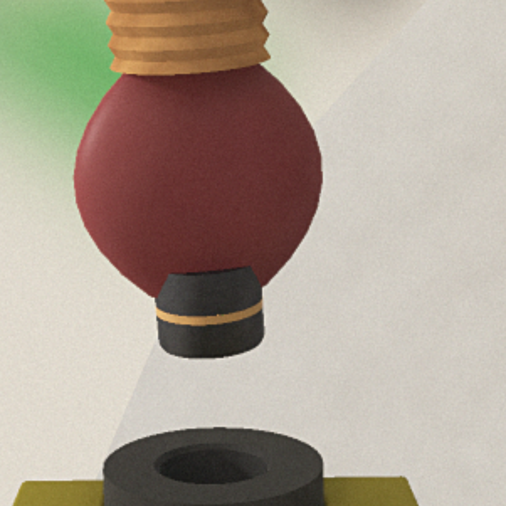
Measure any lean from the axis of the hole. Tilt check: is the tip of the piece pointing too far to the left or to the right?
right
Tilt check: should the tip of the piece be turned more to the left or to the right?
left
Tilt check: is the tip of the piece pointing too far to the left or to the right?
right
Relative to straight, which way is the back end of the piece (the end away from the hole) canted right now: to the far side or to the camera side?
Camera side
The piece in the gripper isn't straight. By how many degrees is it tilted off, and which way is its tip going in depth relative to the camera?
4°, tip away from the camera
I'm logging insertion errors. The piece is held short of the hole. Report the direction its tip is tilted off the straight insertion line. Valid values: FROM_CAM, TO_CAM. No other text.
FROM_CAM
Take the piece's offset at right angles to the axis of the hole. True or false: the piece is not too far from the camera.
False
